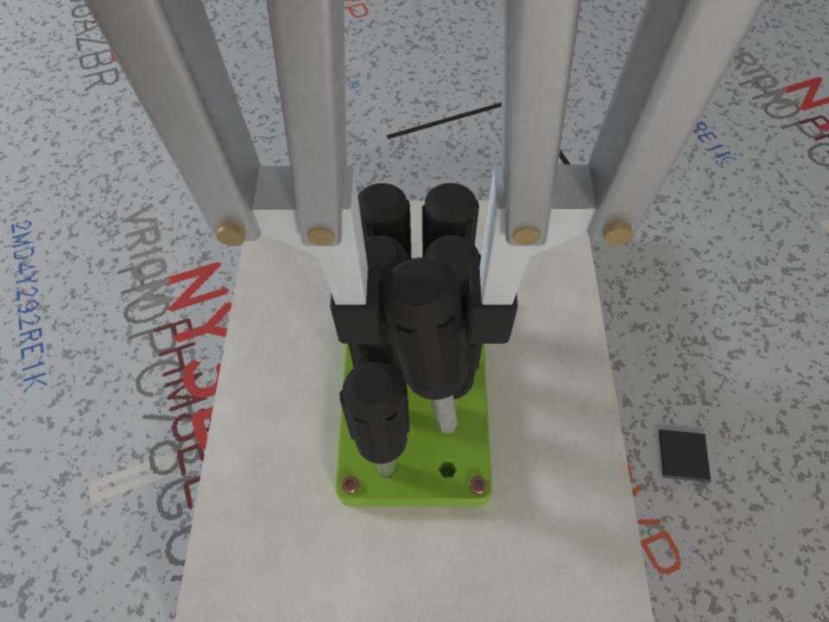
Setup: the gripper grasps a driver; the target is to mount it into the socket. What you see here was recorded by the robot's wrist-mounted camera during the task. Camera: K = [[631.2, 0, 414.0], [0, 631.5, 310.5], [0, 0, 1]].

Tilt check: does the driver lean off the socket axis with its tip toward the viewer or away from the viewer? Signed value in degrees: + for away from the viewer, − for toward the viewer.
1.0

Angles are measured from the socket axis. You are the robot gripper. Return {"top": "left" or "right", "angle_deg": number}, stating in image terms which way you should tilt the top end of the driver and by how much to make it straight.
{"top": "right", "angle_deg": 5.8}

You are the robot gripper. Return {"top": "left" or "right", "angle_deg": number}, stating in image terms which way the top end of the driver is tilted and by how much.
{"top": "left", "angle_deg": 5.8}

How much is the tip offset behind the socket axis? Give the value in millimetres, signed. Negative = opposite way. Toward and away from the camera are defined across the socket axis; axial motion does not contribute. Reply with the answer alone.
2.3

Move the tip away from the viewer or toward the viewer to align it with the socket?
Toward

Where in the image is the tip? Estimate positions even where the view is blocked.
(447, 424)

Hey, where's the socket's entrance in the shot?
(447, 469)

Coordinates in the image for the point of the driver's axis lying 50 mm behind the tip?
(433, 356)

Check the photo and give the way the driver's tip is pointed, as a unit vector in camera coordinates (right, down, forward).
[0.11, 0.50, 0.86]

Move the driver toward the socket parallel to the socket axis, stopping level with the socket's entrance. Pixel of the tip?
(443, 462)

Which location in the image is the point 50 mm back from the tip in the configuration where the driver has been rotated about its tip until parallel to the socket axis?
(453, 354)
